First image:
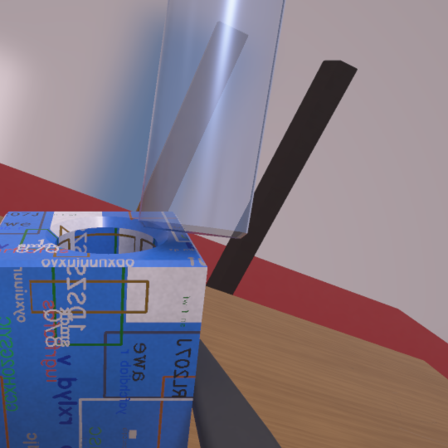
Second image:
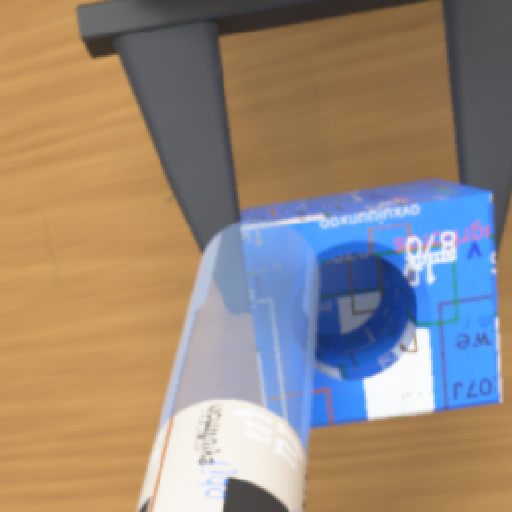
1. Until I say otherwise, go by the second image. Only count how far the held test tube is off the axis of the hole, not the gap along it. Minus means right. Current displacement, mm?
16.5 mm

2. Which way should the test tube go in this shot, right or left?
It should go right.

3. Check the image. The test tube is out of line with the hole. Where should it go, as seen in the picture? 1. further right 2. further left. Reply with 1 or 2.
1

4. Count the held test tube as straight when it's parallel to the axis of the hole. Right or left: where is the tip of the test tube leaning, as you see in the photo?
right

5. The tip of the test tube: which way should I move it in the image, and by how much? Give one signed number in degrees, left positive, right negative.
4°

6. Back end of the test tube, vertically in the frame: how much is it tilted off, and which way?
18°, down

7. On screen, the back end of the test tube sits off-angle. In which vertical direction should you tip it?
Up

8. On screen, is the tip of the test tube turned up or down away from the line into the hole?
up

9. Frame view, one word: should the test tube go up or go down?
down
